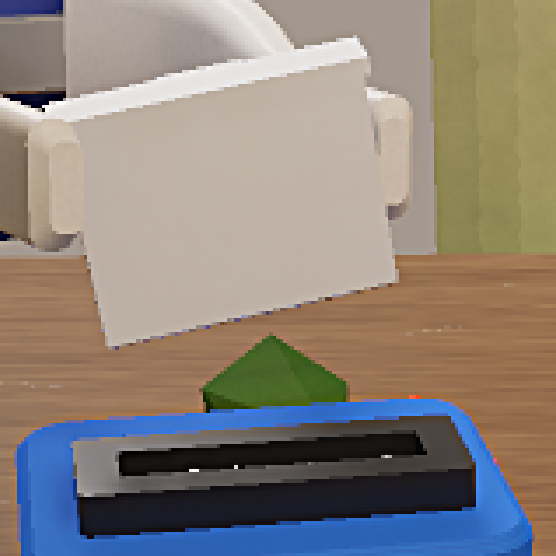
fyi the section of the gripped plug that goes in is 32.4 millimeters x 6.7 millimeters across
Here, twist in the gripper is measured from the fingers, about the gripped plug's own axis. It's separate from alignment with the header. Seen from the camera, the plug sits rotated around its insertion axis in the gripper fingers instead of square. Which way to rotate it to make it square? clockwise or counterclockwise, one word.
counterclockwise

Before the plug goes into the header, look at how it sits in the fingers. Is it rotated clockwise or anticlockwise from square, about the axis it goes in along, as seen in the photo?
It's rotated clockwise from square.

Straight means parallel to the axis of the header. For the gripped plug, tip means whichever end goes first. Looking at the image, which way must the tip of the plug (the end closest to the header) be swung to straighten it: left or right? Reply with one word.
left

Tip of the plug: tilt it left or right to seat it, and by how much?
Left by 8°

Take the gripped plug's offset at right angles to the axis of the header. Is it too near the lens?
No

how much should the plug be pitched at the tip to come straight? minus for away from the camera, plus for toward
+6°

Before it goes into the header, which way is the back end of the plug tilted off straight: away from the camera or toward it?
The back end is tilted 6° toward the camera.

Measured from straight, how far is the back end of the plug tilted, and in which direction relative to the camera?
6°, toward the camera

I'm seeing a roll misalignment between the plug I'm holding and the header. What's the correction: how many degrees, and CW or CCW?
2° CW

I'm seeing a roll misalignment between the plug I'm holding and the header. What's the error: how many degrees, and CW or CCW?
2° CCW

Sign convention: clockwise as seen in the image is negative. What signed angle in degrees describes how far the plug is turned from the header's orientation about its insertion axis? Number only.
2

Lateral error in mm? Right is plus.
-1.8 mm

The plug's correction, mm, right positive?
1.8 mm

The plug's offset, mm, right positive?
-1.8 mm
